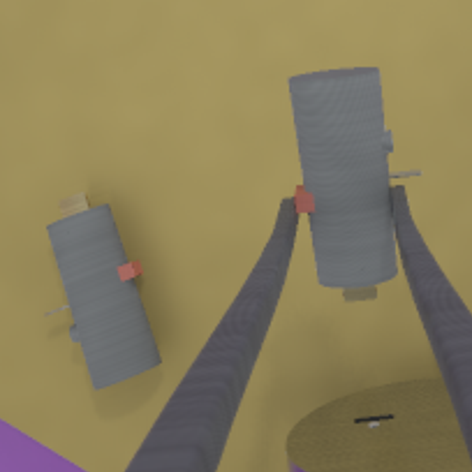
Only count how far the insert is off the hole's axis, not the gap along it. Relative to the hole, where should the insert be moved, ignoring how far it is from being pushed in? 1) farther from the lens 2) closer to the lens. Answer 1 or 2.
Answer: 1
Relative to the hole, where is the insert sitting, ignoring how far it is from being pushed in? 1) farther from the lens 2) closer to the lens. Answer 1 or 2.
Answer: 2
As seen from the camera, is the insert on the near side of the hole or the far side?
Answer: near
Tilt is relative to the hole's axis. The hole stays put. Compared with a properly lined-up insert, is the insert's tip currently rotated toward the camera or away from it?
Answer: The tip is rotated 21° away from the camera.
